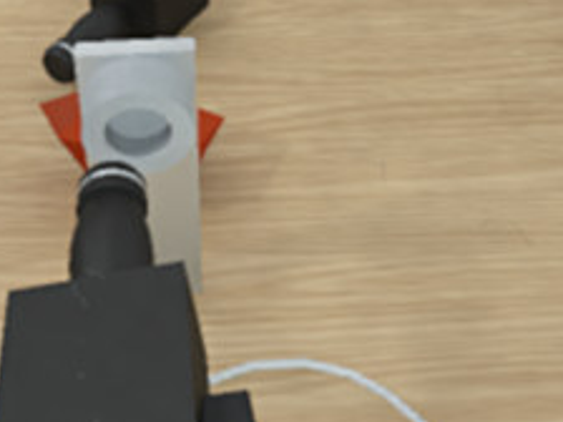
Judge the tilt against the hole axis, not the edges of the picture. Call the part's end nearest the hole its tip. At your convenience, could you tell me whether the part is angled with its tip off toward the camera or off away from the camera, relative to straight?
Away

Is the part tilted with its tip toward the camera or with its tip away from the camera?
It's tilted 6° with its tip away from the camera.

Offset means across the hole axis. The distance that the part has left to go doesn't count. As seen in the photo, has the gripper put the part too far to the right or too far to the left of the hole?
It has put it too far to the left.

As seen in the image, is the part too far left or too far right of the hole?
Too far left
